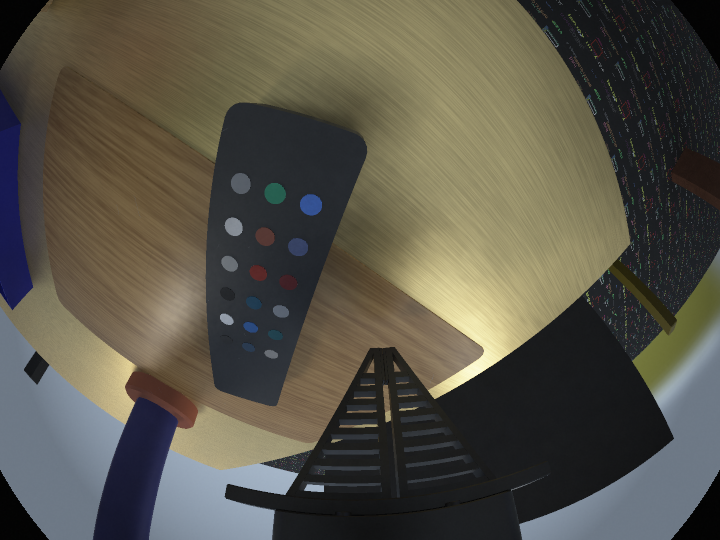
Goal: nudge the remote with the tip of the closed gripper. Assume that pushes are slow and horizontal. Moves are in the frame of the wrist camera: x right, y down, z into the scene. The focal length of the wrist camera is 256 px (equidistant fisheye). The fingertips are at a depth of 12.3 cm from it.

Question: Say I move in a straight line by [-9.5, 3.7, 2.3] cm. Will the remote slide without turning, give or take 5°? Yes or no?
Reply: No

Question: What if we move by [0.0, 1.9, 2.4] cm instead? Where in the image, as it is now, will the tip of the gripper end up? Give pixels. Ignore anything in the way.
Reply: [378, 367]
